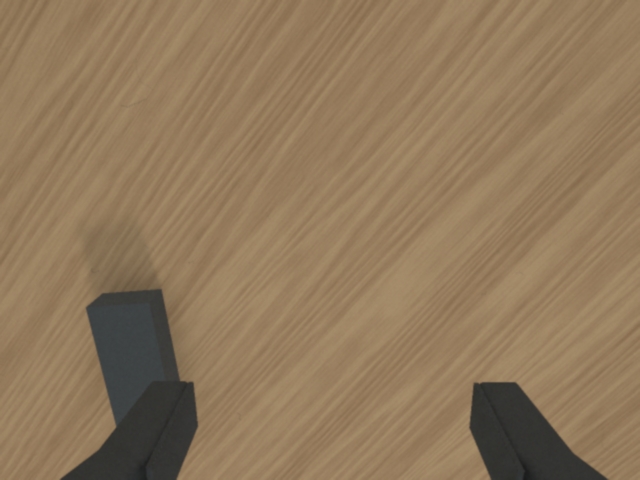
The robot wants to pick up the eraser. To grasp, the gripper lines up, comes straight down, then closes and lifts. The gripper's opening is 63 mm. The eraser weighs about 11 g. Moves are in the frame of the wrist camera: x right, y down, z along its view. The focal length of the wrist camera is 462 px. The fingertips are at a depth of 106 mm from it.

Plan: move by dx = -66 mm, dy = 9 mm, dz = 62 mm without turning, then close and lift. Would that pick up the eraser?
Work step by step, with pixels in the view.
Open fingertips: (62, 369) and (234, 369)
Their height above the table: 5 mm
Way in: clear.
The fingers overlap it by 7 mm from their tips.
Width at the pads: 21 mm
Once gripped, the pads press on it head-on.
Weight: about 11 g
Center of mass: (140, 366), 2 mm horizontally from the middle of where it's gripped
The pads can hold that.
Answer: Yes

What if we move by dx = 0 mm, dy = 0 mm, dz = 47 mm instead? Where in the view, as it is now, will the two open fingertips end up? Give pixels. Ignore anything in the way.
(234, 353) and (424, 353)

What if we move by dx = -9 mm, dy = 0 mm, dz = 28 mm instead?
(189, 370) and (406, 370)

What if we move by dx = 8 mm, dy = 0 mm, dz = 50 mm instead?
(260, 351) and (447, 352)

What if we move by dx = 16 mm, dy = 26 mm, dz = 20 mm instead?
(275, 471) and (506, 473)

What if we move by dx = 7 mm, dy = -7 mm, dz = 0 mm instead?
(227, 371) and (502, 372)

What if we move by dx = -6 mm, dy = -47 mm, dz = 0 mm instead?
(168, 200) and (442, 198)
